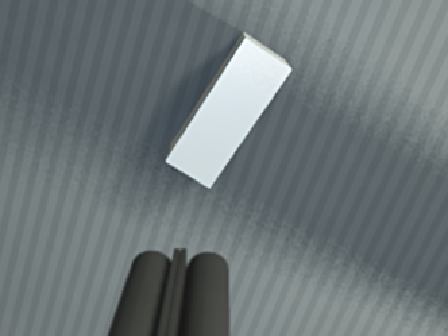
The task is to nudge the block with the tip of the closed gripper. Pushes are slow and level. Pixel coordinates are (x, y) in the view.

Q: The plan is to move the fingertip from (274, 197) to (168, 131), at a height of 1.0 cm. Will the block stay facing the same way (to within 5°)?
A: No.
